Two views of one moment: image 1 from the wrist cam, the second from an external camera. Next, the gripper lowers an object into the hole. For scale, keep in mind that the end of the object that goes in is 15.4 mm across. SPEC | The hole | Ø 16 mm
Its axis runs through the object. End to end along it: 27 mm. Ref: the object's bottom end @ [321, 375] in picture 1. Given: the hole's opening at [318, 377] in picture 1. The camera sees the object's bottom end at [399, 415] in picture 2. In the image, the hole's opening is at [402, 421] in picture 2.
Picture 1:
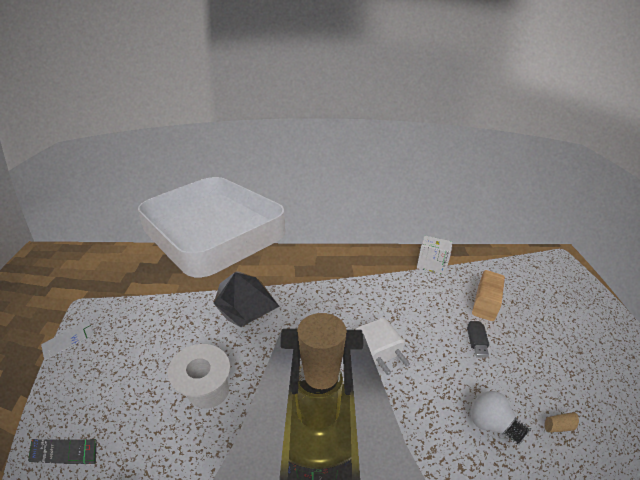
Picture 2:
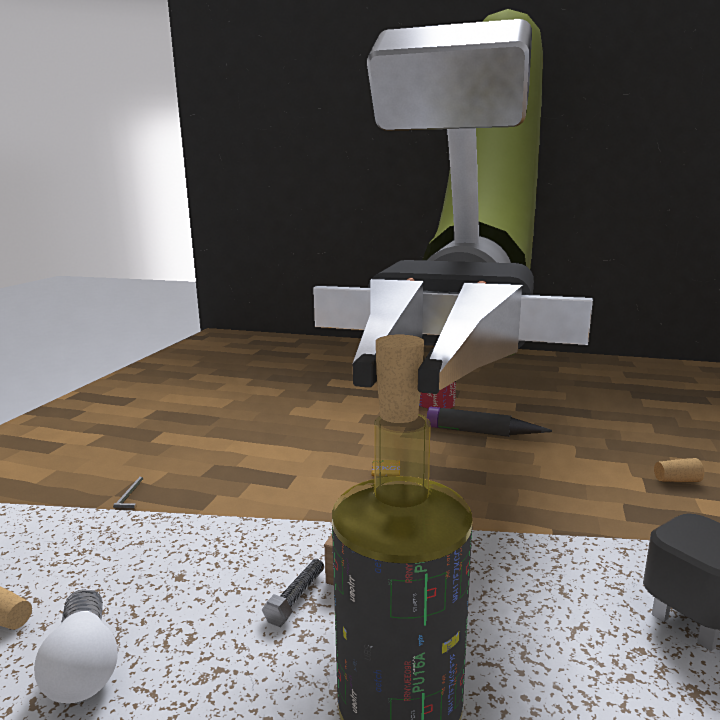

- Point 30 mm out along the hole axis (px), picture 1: [318, 327]
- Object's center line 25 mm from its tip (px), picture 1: [321, 333]
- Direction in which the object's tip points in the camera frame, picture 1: [0.00, 0.84, 0.54]
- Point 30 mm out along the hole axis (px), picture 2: [403, 338]
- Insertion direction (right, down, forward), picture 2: [0.01, 0.95, 0.30]
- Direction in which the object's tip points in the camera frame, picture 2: [0.01, 0.95, 0.30]
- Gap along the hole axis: 2.1 mm
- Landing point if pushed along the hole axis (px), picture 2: [399, 420]
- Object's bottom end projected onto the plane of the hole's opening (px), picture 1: [321, 378]
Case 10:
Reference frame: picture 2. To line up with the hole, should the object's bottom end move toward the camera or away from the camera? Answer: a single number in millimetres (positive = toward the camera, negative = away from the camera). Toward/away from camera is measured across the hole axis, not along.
0.7
